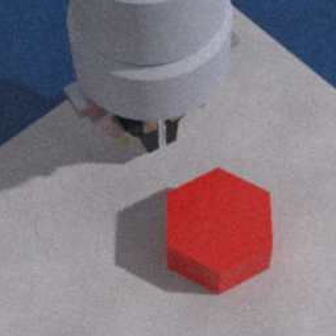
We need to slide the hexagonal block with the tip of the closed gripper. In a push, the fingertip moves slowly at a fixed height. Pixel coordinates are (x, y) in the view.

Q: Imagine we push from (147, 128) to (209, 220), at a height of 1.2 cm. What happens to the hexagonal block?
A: It slides along with almost no turn.
